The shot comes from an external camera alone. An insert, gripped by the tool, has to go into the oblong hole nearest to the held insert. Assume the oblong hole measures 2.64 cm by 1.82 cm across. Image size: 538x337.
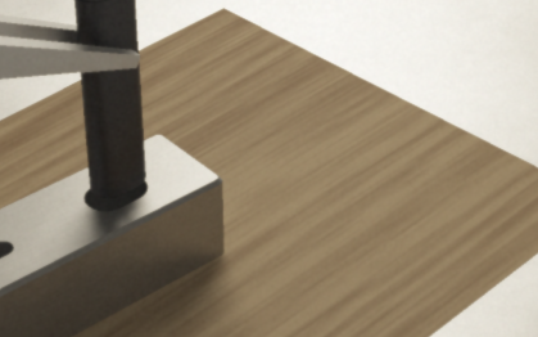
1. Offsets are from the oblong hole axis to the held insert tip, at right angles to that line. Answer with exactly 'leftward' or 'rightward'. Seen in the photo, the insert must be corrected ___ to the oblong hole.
leftward
